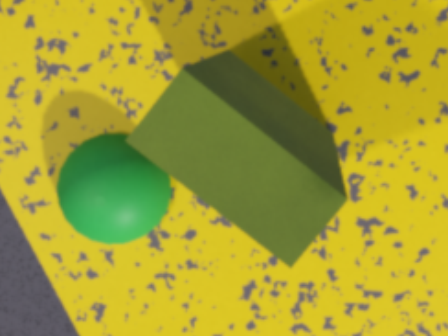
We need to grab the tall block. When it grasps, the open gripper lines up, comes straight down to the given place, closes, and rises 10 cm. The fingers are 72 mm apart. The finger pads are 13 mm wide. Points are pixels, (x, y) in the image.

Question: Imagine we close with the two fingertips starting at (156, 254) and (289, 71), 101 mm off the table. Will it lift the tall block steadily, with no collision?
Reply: Yes.
